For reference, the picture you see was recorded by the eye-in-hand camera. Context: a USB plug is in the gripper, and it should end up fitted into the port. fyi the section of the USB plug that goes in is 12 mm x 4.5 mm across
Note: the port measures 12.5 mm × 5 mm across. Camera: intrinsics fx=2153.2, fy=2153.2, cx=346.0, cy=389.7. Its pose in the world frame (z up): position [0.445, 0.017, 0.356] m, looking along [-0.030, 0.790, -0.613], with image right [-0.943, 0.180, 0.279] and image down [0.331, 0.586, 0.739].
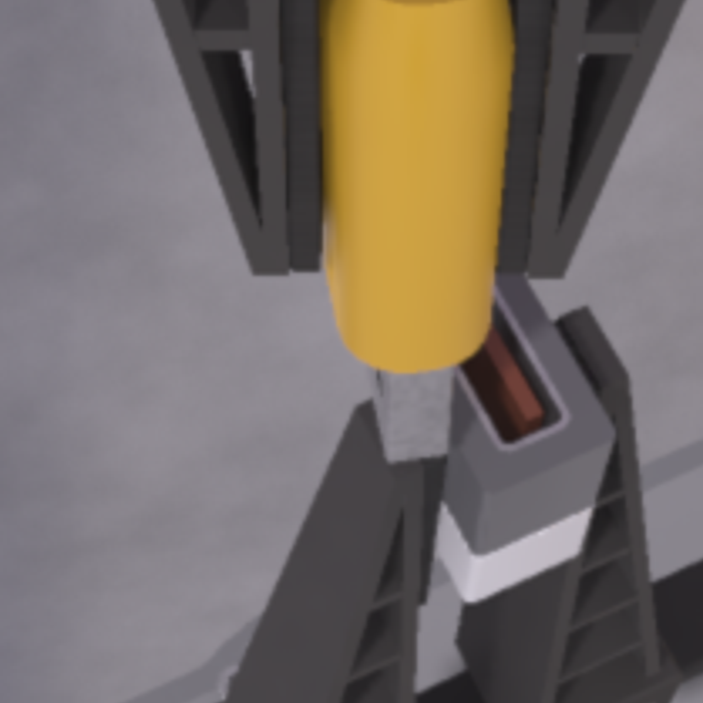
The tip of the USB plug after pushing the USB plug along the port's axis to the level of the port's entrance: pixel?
(402, 398)

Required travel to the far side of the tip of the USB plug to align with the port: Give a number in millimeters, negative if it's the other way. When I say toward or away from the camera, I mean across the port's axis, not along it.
+3.8

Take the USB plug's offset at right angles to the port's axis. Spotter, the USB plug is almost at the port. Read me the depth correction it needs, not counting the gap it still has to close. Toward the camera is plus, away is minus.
-3.8 mm

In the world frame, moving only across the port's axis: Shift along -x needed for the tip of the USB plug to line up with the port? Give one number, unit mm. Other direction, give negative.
+7.4

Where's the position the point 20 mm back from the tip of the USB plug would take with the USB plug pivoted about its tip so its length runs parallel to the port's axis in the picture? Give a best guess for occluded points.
(413, 261)

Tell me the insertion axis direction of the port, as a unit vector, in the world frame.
[0.12, 0.96, -0.25]

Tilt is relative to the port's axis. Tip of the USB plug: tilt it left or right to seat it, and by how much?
Left by 2°

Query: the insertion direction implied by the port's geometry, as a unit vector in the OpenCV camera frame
[-0.01, 0.42, 0.91]

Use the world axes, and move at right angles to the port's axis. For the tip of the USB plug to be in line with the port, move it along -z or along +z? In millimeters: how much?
-z, 0.8 mm

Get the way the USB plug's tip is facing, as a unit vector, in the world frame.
[0.16, 0.98, -0.08]

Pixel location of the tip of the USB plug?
(402, 392)

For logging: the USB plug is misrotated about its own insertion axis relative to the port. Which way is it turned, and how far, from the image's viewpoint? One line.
clockwise 16 degrees

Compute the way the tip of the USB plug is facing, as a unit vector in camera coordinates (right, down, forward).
[0.00, 0.57, 0.82]

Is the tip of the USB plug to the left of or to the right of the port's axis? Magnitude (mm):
Left, 6.4 mm

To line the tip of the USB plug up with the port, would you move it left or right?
Right

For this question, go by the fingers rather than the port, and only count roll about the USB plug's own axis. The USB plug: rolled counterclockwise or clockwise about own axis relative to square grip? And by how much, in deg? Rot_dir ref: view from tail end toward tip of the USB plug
Counterclockwise, 11°

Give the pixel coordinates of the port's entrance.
(495, 363)

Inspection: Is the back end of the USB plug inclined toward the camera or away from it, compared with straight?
The back end is inclined 10° away from the camera.

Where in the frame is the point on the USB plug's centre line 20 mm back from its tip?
(408, 216)

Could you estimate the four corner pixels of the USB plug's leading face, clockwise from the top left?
(358, 331), (417, 322), (449, 455), (387, 464)
